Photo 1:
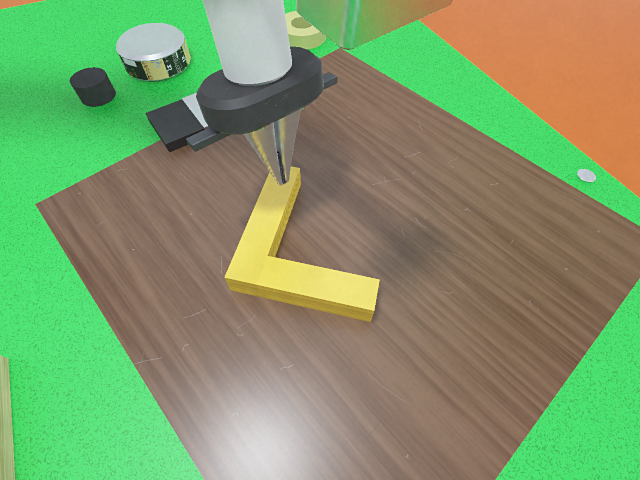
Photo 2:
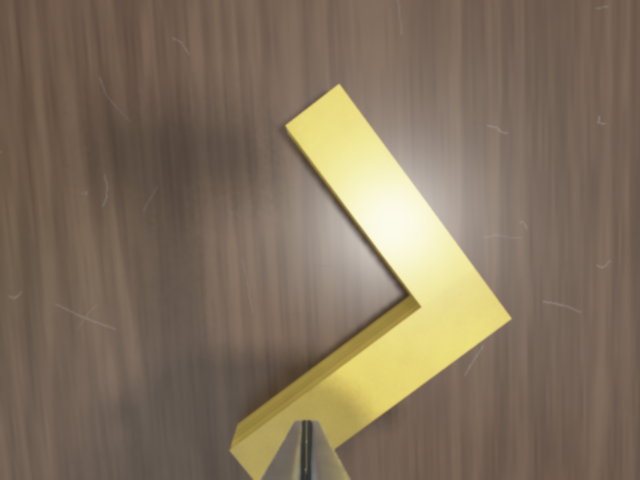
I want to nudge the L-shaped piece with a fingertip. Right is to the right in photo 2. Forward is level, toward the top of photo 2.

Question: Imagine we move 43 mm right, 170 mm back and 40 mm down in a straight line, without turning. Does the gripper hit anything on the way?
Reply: Yes
